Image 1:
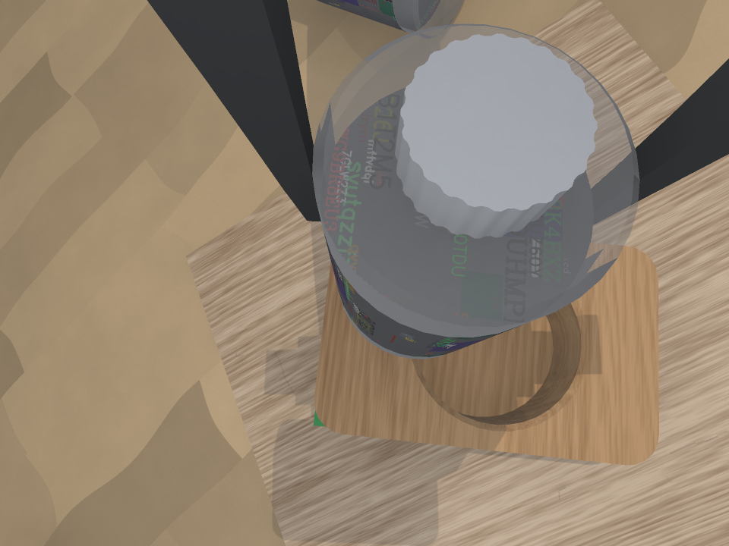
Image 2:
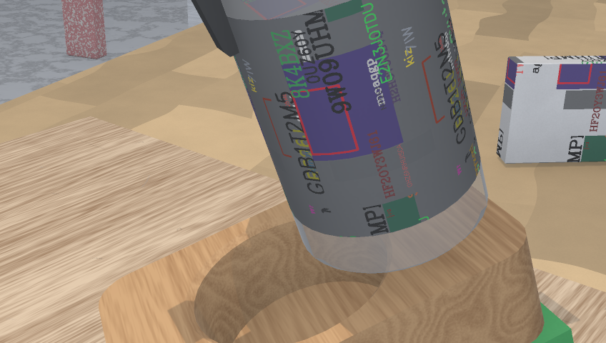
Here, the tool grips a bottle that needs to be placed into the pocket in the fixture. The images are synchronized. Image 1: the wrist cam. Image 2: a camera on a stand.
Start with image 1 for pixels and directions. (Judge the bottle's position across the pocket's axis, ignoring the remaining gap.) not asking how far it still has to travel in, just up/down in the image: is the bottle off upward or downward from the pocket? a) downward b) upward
b
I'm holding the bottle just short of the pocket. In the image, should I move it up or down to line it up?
down
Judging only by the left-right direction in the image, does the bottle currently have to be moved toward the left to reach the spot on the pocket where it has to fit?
No
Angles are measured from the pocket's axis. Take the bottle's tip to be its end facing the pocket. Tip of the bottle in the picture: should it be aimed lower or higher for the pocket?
higher
